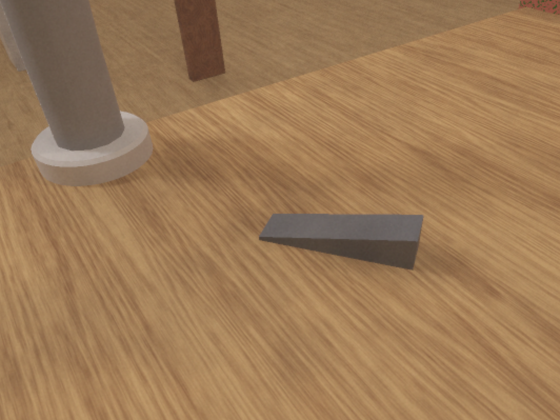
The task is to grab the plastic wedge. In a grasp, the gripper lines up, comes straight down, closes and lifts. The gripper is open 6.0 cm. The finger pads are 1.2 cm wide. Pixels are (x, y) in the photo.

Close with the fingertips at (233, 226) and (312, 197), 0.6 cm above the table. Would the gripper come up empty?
Yes.
